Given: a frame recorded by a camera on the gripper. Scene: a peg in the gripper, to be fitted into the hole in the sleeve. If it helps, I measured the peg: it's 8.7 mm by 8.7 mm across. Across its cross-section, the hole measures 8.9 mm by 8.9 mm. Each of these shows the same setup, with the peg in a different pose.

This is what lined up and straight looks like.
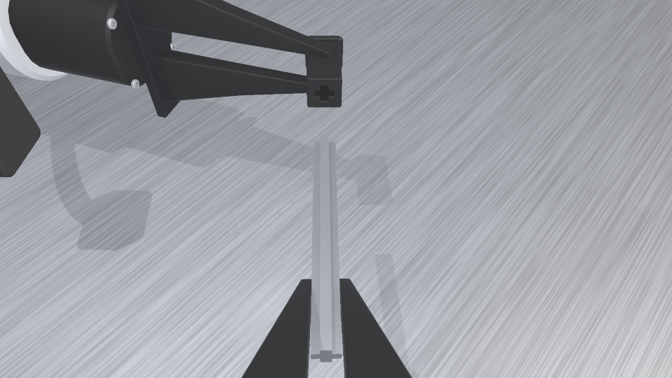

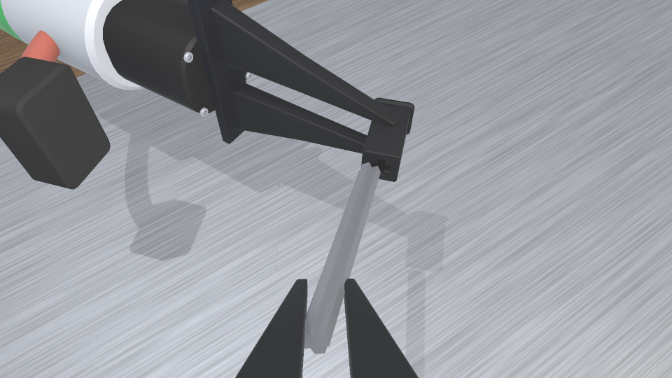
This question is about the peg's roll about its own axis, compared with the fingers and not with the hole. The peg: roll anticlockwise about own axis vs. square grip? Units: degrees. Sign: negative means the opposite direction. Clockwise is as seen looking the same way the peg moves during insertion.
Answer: 27.2
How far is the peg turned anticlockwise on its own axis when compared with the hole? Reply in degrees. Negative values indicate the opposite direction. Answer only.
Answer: 30.5
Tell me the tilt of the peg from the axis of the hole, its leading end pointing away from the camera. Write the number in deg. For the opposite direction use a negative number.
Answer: 13.0

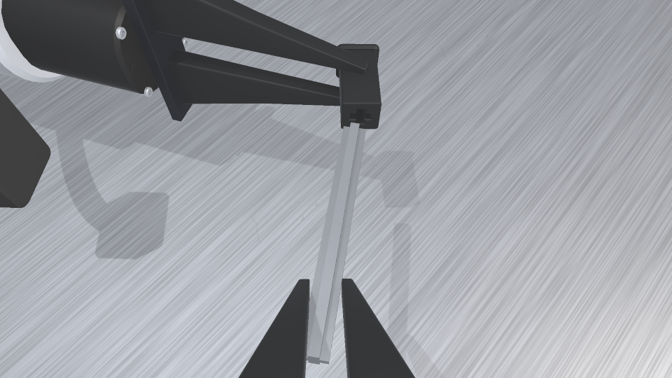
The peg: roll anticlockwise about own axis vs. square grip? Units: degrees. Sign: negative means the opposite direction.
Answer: 0.0
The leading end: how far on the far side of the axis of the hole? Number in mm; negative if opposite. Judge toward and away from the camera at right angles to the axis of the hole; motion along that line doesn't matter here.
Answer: -6
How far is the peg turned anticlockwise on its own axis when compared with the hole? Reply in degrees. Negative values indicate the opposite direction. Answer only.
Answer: 0.0
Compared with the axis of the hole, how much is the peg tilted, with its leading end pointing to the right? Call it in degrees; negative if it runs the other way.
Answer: 10.1

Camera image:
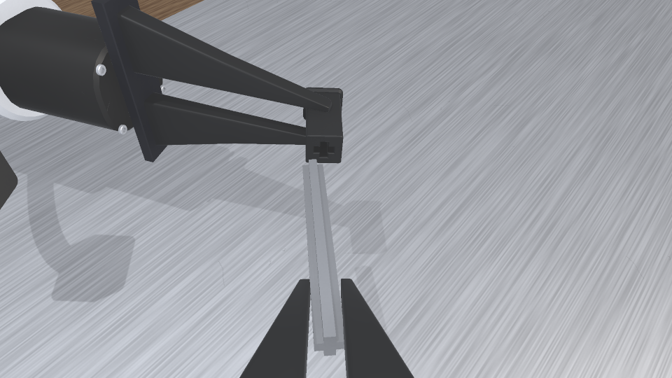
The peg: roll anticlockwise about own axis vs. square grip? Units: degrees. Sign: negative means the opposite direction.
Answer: 0.4
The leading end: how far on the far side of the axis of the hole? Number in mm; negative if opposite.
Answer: 1
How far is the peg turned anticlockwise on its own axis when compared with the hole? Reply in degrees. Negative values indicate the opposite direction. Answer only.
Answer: 2.7
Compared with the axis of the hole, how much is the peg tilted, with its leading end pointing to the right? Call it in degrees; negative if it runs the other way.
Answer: -3.3
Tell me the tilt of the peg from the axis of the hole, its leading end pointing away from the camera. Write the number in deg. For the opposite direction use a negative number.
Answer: 9.2

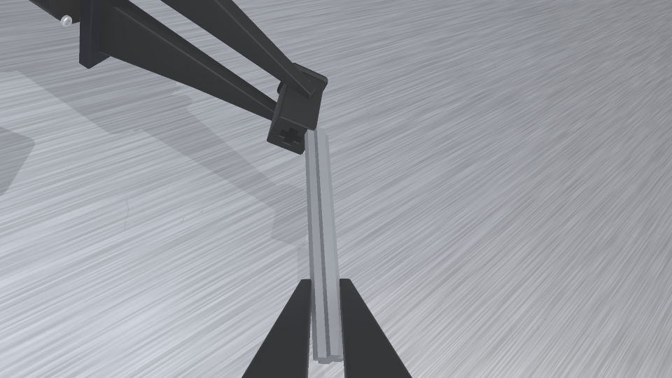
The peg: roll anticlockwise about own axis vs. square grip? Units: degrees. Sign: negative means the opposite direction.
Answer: -24.2
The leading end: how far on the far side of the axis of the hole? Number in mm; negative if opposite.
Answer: -6
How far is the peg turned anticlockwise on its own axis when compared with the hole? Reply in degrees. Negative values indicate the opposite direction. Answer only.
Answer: 0.4
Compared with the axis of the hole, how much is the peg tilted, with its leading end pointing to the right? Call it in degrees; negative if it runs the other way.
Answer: -9.8
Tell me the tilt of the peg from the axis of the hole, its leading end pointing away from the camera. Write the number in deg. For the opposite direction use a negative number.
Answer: -2.0

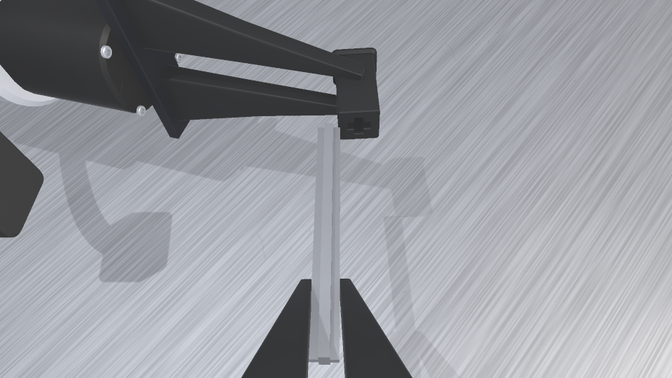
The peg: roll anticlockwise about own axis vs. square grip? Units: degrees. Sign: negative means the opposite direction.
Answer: 1.4
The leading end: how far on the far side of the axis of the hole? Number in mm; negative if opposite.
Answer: 1
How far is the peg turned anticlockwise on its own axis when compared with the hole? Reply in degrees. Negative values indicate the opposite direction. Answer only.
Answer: -2.4
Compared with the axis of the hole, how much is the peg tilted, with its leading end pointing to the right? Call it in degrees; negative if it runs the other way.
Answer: 2.1

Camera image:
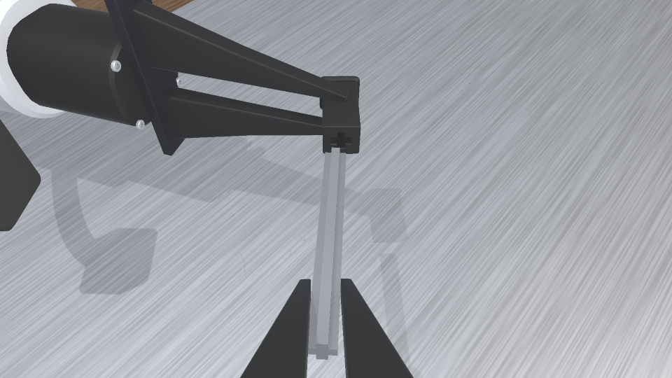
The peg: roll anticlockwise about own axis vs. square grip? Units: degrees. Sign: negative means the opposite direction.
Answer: -0.2
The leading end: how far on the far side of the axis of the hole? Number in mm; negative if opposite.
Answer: 0
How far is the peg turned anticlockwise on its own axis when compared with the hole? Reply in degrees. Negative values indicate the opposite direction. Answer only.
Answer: -0.2
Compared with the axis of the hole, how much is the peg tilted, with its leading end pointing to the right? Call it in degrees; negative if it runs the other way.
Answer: 3.5
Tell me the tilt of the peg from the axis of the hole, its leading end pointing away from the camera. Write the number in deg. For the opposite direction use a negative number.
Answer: 5.8
